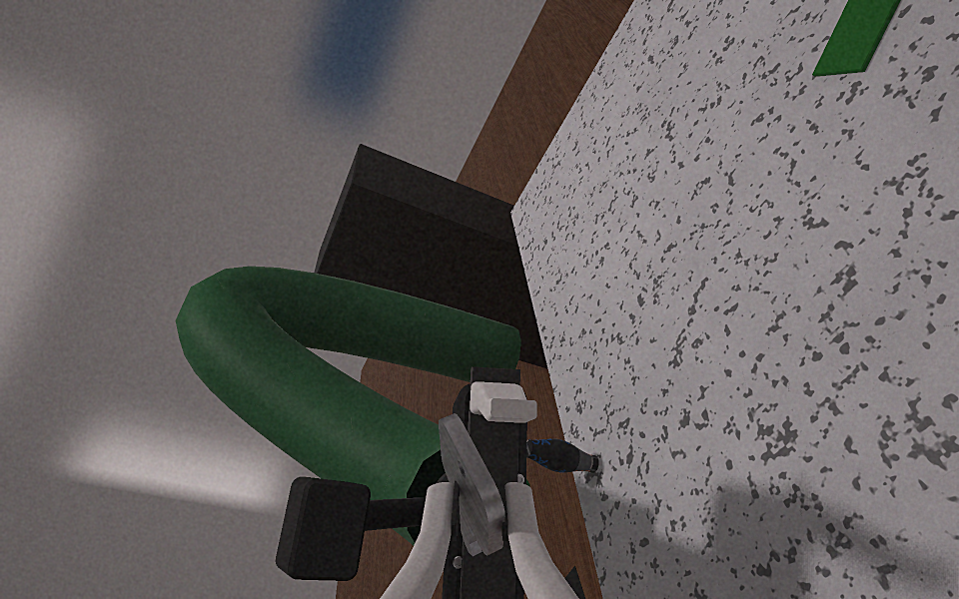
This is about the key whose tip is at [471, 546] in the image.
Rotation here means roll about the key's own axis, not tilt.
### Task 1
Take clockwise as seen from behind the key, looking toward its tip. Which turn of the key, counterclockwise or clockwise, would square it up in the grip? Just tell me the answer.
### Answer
clockwise
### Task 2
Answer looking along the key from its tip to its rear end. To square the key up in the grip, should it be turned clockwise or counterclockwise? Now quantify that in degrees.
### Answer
25.7 degrees counterclockwise
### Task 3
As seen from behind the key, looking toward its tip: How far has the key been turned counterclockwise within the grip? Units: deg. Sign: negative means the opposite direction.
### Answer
25.7
